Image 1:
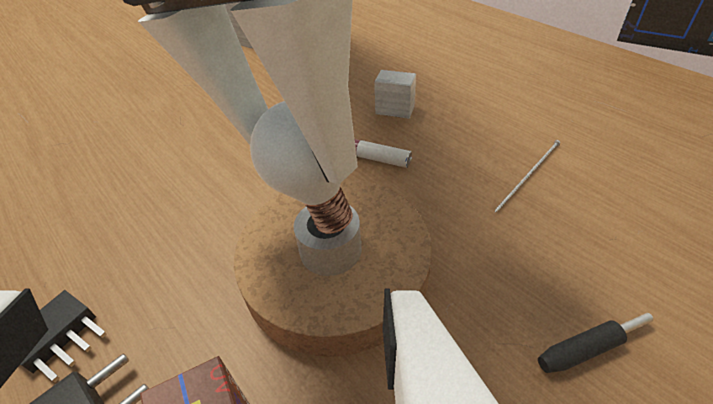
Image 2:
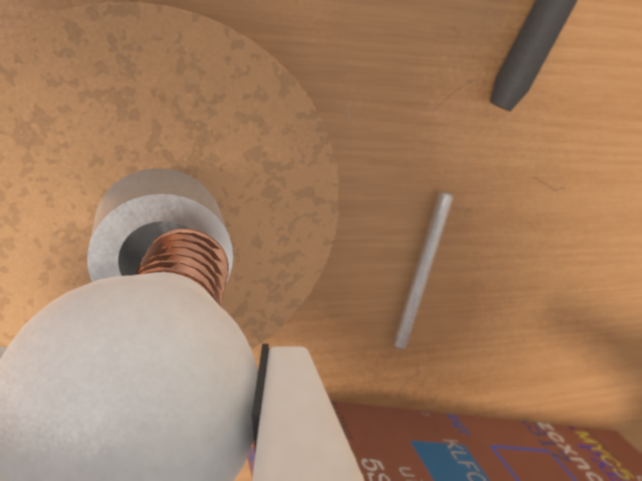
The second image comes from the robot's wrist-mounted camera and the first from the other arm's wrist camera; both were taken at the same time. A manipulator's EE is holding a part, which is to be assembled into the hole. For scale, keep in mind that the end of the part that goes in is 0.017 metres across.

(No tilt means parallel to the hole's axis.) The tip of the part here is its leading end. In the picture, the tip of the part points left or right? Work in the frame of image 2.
right

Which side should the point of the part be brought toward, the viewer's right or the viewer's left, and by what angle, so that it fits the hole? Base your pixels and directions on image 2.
The viewer's left, 16.5°

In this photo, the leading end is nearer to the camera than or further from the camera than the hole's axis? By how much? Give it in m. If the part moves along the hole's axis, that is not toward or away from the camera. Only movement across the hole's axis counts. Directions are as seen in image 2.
nearer, 0.0009 m

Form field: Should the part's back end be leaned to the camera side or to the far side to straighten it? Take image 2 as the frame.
The back end should be leaned 5.7° to the camera side.

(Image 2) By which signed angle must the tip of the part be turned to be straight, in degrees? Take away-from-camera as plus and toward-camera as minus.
+5.7°
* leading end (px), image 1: [335, 220]
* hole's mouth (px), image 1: [326, 223]
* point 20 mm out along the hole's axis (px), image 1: [321, 191]
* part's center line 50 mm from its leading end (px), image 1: [286, 122]
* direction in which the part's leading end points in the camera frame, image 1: [0.34, 0.73, 0.60]
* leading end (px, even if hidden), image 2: [189, 262]
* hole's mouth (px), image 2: [162, 260]
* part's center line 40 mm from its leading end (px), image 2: [129, 411]
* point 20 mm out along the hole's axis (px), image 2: [166, 307]
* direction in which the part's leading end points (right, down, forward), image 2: [0.00, -0.49, 0.87]
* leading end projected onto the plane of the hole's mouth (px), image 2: [187, 253]
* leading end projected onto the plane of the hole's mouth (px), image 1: [336, 227]
